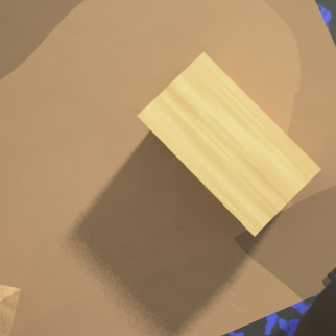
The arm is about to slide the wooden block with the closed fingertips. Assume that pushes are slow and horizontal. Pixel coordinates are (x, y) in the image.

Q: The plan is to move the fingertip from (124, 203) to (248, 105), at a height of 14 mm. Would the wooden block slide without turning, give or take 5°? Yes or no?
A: No
